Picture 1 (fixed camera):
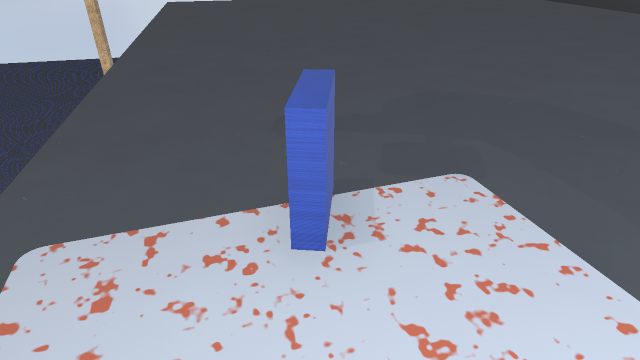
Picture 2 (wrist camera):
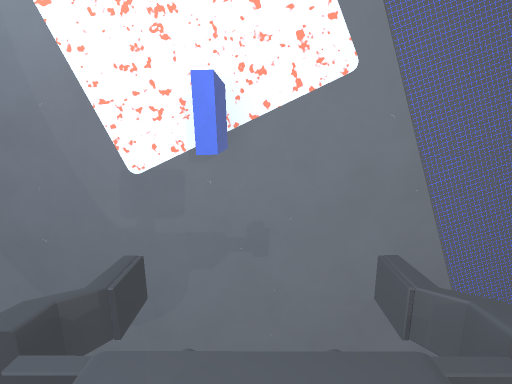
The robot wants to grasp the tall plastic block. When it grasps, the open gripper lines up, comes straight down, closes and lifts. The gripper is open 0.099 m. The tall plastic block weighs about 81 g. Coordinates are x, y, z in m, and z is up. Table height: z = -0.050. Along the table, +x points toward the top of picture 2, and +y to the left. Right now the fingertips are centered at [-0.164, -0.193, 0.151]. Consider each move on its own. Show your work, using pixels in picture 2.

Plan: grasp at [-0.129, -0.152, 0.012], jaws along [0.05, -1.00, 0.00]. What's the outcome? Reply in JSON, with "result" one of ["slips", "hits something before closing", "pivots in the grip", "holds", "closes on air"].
Open fingertips: [158, 162] and [270, 157]
Their height above the table: 0.062 m
Way in: clear.
The fingers overlap it by 0.015 m from their tips.
Width at the pads: 0.017 m
Once gripped, the pads press on it head-on.
Weight: about 81 g
Center of mass: [212, 115], 0.032 m horizontally from the middle of where it's gripped
The pads can hold that.
Answer: {"result": "holds"}

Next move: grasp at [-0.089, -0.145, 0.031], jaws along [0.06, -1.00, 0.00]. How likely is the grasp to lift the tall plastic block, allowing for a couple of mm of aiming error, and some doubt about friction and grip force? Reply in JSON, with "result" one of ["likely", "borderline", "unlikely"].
Open fingertips: [137, 115] and [262, 107]
Their height above the table: 0.081 m
Way in: clear.
Between the pads: nothing. They close 0.004 m short of it.
Answer: {"result": "unlikely"}

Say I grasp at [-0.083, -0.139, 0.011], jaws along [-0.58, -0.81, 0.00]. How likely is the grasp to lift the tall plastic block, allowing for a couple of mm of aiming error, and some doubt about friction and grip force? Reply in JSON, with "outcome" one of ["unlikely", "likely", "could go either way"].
Open fingertips: [146, 69] and [244, 140]
Their height above the table: 0.061 m
Way in: clear.
The fingers overlap it by 0.016 m from their tips.
Width at the pads: 0.038 m
Once gripped, the pads press on it head-on.
Weight: about 81 g
Center of mass: [212, 115], 0.000 m horizontally from the middle of where it's gripped
The pads can hold that.
Answer: {"outcome": "likely"}

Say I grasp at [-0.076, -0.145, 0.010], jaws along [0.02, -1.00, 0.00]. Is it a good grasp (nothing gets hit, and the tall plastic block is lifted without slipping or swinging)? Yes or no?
Open fingertips: [145, 98] and [262, 95]
Their height above the table: 0.060 m
Way in: clear.
The fingers overlap it by 0.017 m from their tips.
Width at the pads: 0.017 m
Once gripped, the pads press on it head-on.
Weight: about 81 g
Center of mass: [212, 115], 0.015 m horizontally from the middle of where it's gripped
The pads can hold that.
Answer: Yes

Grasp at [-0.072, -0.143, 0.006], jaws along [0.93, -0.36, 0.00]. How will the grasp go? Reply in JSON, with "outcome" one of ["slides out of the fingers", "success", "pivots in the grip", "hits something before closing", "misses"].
Open fingertips: [185, 147] and [221, 33]
Their height above the table: 0.056 m
Way in: clear.
The fingers overlap it by 0.021 m from their tips.
They meet a corner or a slope.
That's too steep for friction to hold.
Answer: {"outcome": "slides out of the fingers"}

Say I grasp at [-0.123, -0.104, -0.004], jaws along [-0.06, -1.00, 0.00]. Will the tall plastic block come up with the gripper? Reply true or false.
Open fingertips: [111, 148] and [217, 154]
Their height above the table: 0.046 m
Way in: a finger hits the tall plastic block at [213, 154].
Answer: false
